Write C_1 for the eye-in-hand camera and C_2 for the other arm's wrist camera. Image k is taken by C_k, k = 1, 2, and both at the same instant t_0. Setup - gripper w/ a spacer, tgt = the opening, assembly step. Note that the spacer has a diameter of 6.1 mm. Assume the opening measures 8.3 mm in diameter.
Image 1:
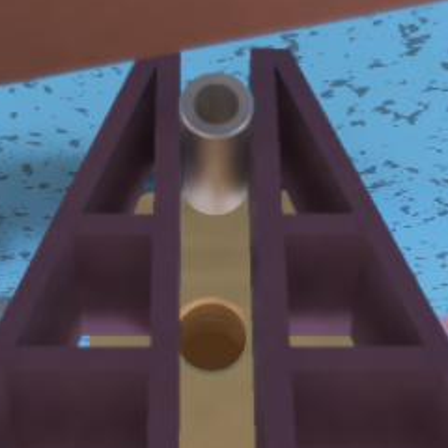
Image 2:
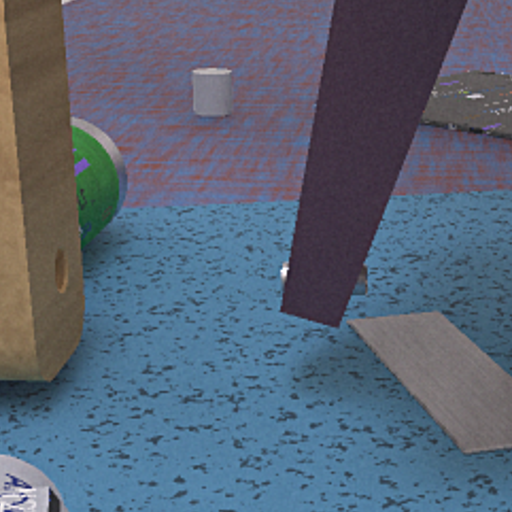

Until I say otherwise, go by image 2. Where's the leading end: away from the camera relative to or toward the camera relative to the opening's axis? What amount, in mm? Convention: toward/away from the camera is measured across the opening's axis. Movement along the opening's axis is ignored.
Away, 0.2 mm
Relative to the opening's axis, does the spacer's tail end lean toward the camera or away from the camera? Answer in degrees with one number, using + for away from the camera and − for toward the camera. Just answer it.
+0.2
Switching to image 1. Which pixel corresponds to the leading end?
(214, 184)
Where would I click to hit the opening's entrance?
(211, 335)
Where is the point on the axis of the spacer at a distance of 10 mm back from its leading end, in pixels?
(215, 137)
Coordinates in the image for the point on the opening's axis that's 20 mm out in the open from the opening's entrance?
(212, 276)
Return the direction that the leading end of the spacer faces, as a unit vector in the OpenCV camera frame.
[0.01, 0.44, 0.90]
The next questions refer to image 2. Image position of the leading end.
(283, 277)
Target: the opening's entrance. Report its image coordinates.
(61, 269)
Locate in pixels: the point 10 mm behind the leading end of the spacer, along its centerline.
(334, 279)
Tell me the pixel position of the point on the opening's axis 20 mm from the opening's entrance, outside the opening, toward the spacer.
(164, 272)
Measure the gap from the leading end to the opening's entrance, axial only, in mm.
43.3 mm
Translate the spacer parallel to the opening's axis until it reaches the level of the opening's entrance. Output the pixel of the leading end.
(62, 271)
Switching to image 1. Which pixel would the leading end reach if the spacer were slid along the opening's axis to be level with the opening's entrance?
(211, 331)
